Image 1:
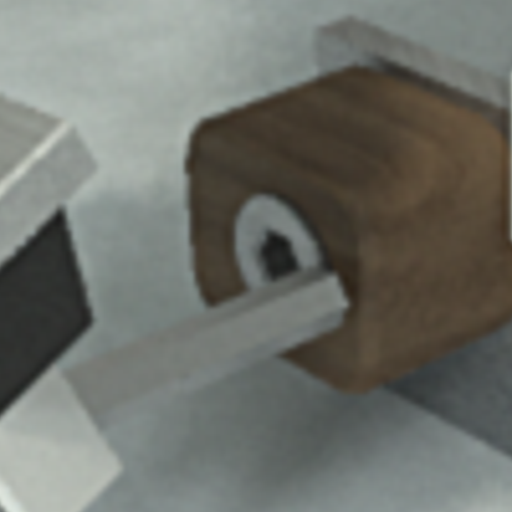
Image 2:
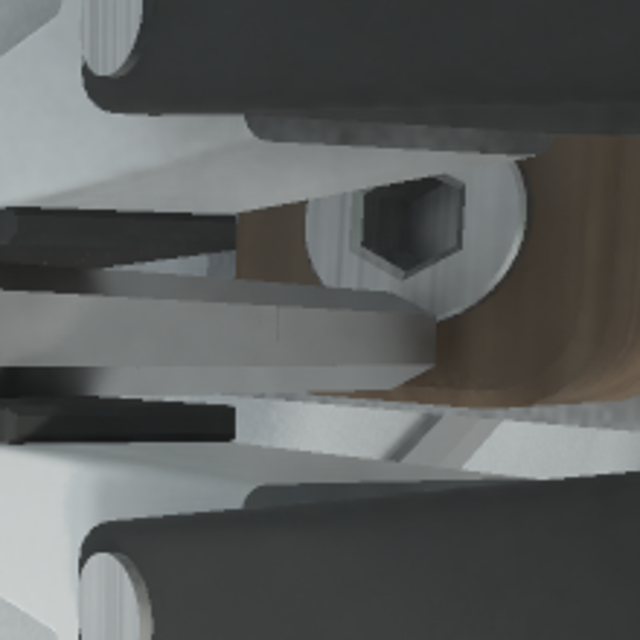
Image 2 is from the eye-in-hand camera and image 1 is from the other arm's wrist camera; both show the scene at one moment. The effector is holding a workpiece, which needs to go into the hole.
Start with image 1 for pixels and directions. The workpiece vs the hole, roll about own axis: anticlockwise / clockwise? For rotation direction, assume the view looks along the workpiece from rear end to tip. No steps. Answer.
Anticlockwise
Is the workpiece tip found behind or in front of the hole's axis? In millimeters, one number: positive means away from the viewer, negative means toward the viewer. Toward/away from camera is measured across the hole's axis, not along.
-9
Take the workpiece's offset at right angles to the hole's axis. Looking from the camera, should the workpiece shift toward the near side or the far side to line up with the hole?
Far side
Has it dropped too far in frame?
Yes
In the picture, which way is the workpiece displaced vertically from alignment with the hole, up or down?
Down
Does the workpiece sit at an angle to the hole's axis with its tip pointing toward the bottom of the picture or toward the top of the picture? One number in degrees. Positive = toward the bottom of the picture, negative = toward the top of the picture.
0.0
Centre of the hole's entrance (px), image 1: (277, 263)
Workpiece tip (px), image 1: (329, 294)
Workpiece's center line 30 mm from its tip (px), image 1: (147, 373)
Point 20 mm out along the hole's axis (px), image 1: (159, 313)
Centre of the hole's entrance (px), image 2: (405, 218)
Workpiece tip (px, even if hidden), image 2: (393, 340)
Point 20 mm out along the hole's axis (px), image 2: (291, 198)
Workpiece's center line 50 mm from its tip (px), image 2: (37, 331)
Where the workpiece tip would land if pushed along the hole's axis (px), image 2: (394, 340)
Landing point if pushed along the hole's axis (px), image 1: (330, 293)
